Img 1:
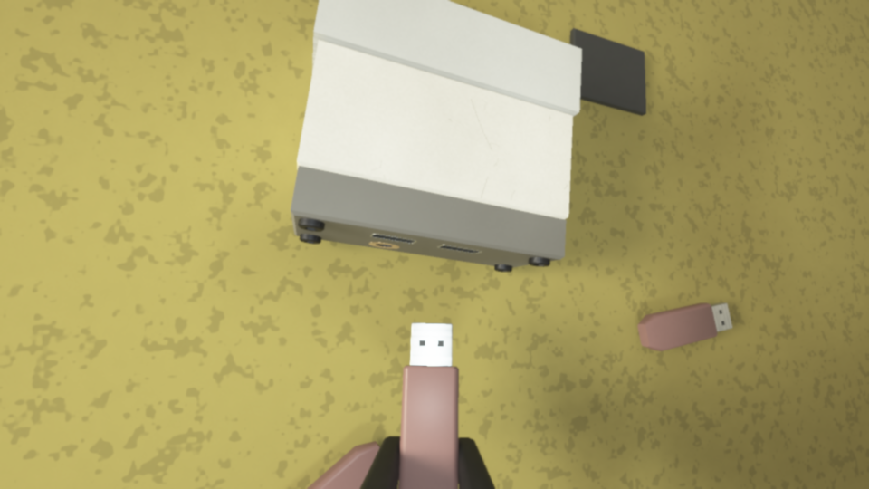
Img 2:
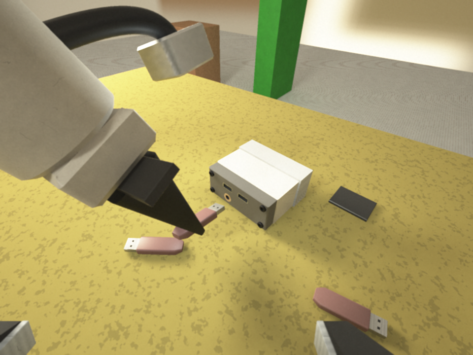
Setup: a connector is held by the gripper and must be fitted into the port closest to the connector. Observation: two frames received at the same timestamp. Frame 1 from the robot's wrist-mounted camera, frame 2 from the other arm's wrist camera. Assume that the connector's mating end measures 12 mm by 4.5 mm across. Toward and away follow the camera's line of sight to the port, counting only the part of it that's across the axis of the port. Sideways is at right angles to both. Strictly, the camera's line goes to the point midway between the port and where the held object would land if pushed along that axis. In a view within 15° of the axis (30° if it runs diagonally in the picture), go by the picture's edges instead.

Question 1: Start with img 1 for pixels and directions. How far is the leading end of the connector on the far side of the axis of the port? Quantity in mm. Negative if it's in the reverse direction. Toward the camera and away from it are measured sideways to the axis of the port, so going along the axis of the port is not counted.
-3.4
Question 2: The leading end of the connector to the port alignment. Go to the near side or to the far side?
far side
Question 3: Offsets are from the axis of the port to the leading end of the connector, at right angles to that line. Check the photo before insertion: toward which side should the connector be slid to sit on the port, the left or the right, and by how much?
The right, 6.3 mm
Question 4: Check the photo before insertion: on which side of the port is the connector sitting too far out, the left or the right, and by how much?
The left, 6.3 mm
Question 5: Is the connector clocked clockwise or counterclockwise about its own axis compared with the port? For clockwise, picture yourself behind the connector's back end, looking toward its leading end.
counterclockwise
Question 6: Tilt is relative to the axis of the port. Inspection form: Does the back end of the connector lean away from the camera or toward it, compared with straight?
The back end leans 5° toward the camera.
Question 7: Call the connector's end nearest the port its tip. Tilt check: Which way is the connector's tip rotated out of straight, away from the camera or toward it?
The tip is rotated 5° away from the camera.
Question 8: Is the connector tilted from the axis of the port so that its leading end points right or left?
left
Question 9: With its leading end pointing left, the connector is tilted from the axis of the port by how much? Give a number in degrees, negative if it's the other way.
5
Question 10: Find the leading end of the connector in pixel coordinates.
(432, 323)
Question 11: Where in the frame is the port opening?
(459, 249)
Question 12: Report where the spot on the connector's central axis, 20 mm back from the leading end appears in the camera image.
(430, 395)
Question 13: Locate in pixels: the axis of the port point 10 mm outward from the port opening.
(456, 280)
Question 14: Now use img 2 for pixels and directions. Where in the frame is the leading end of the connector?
(220, 206)
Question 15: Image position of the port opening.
(242, 198)
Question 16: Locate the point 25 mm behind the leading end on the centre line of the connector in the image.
(200, 219)
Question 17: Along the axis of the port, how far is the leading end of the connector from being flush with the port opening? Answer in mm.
23.9 mm
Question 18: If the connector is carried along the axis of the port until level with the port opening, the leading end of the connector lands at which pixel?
(237, 193)
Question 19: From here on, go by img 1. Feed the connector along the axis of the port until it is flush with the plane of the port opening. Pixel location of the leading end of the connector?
(440, 245)
